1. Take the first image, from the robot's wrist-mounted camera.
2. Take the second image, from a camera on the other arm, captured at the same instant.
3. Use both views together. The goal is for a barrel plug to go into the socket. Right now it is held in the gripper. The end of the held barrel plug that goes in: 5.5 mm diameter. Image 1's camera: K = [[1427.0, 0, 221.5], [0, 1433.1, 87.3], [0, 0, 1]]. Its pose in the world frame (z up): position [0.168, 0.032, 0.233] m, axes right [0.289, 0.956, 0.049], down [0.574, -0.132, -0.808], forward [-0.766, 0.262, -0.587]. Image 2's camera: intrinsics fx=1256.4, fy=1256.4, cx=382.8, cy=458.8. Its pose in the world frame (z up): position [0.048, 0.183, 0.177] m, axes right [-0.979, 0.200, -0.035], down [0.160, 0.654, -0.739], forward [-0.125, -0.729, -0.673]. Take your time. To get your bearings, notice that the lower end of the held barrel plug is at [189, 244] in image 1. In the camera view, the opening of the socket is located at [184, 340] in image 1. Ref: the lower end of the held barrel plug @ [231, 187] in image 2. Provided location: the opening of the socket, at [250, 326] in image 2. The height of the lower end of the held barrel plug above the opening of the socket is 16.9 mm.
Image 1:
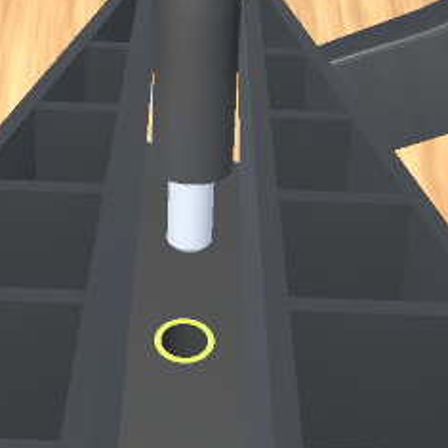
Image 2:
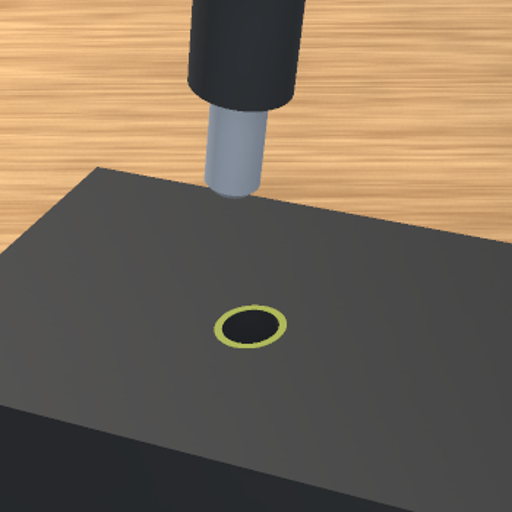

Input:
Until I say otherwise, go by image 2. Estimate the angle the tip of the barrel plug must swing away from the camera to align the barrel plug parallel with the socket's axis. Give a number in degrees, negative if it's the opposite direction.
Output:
-2
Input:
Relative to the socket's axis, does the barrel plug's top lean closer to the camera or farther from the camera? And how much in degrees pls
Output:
2° closer
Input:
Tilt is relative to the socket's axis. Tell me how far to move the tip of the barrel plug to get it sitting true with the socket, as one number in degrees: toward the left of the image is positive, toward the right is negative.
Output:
-11°
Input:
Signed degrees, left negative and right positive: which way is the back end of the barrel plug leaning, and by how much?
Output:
+11°
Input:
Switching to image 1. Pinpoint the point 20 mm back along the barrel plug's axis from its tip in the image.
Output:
[194, 97]
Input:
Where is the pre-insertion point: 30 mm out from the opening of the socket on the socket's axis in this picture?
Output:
[193, 161]
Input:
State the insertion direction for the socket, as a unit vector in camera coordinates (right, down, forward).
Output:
[-0.05, 0.81, 0.59]
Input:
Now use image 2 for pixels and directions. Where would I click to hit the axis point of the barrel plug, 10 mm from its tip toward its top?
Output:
[240, 95]
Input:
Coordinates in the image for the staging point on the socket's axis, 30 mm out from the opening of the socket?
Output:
[216, 62]
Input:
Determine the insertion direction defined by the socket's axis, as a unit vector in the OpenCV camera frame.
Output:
[0.03, 0.74, 0.67]
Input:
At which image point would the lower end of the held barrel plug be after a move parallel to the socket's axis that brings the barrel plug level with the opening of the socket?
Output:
[249, 326]
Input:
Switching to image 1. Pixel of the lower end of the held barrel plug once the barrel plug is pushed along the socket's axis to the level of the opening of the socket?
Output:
[184, 341]
